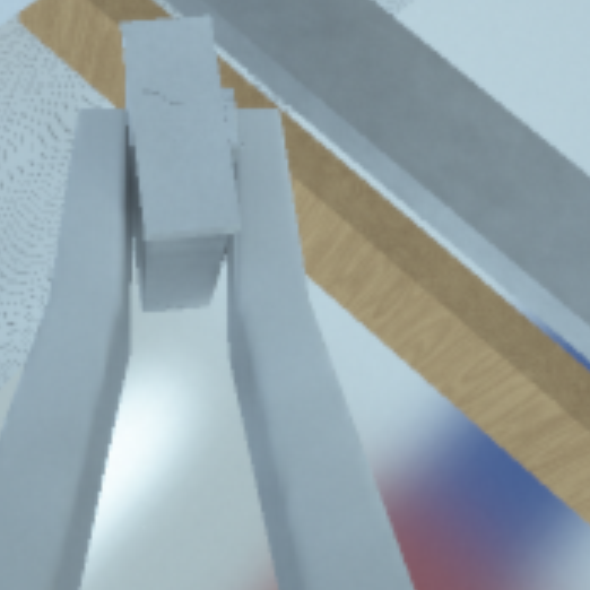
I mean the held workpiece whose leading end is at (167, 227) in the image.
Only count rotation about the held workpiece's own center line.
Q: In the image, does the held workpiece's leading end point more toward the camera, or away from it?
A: away
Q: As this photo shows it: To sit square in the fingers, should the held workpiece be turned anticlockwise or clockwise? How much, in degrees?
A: clockwise, 7°
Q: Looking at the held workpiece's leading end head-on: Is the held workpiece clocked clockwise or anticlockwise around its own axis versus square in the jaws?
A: clockwise
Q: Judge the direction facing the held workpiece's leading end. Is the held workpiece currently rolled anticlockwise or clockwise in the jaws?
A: clockwise
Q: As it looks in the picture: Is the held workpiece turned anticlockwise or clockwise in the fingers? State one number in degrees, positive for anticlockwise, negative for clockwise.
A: 7
